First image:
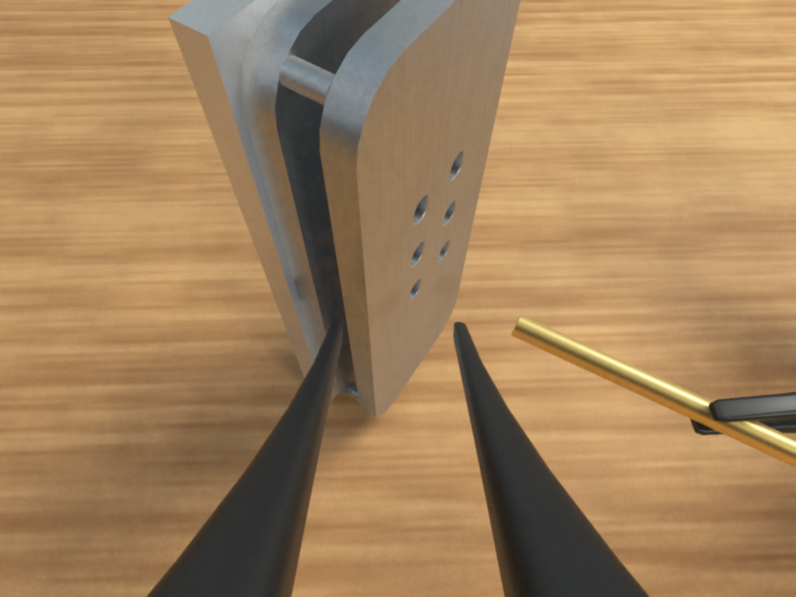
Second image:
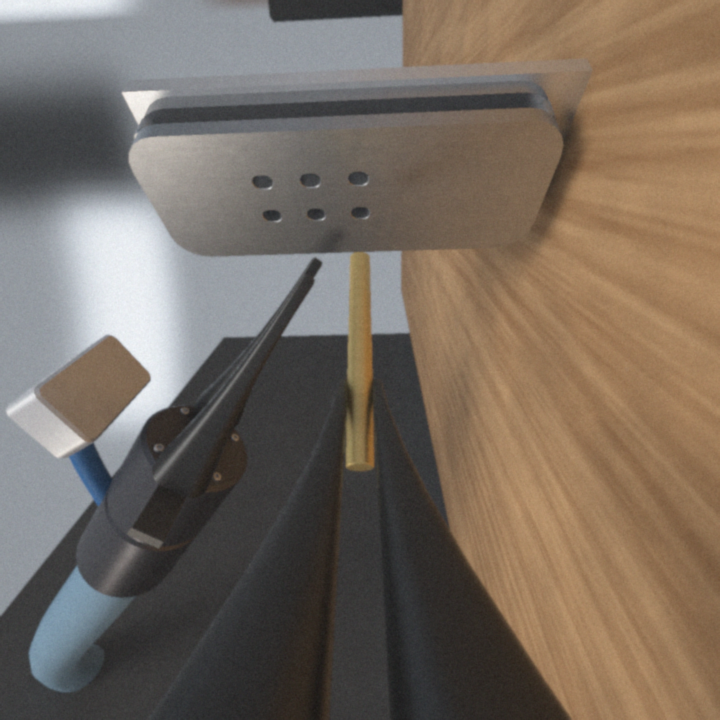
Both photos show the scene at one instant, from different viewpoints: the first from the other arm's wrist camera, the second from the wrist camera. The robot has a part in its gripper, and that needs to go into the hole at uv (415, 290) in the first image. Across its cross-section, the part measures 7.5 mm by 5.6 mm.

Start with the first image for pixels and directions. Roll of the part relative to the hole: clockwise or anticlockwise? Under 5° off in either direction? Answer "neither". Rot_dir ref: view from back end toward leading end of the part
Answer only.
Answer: neither

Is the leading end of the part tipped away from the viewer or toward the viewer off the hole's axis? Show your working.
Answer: If it were straight, the part would be seen about 87° from end-on
It's seen about 90° from end-on
Its back end leans 90 - 87 = 3° away from the viewer, so its leading end points toward the viewer
=> toward

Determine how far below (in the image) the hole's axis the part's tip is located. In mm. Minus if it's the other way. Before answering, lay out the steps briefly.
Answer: Leading end at (515, 324), hole at (415, 290)
Gap along the axis ≈ 29.9 mm
Pushed straight in, it lands at (426, 275)
Its miss has a component of 18.1 px toward the top of the picture
Scale that way ≈ 3.37 px/mm
Offset = 18.1 / 3.37 = 5.4 mm
=> -5.4

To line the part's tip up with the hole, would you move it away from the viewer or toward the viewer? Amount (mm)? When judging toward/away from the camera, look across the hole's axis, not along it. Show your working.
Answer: The first image: leading end at (515, 324), hole at (415, 290)
The second image: leading end at (359, 257), hole at (360, 213)
Let g be the gap along the axis, d the offset away from the first image's camera, and s the offset downward in the first image
s ≈ -5.4 mm
In the first image it looks 29.8 mm out along the axis: 0.97 g + 0.24 d = 29.8
In the second image it looks -0.1 mm across the axis (right is positive): 0.86 d + 0.51 s = -0.1
Solving: g = 30.0 mm, d = 3.1 mm
=> 3.1 mm toward

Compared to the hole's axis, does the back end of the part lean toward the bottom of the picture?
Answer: no

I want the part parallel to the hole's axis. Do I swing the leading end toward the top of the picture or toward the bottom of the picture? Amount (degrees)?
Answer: 4° up
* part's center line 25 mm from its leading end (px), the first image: (600, 363)
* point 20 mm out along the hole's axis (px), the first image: (474, 323)
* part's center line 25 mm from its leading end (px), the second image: (359, 308)
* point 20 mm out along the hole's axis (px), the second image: (360, 249)
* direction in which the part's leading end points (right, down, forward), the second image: [0.00, -0.83, 0.56]
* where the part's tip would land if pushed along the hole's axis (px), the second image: (360, 201)

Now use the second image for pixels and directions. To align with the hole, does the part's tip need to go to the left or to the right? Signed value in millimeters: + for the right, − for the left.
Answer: 0.1
